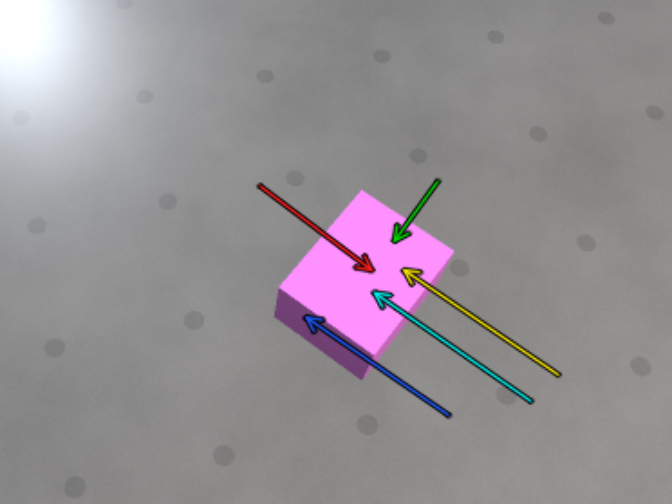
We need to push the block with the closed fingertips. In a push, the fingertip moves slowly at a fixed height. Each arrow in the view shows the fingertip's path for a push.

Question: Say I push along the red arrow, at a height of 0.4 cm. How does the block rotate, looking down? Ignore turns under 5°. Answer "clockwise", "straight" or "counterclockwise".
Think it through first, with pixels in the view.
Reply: The push goes from [259, 186] to [371, 270].
In the view, it goes mostly right.
The center of mass is at [361, 284]. Projected to the push's height, it's at [358, 294].
The push's line passes above the center of mass.
Pushing right, above the center of mass, turns it clockwise.
Answer: clockwise
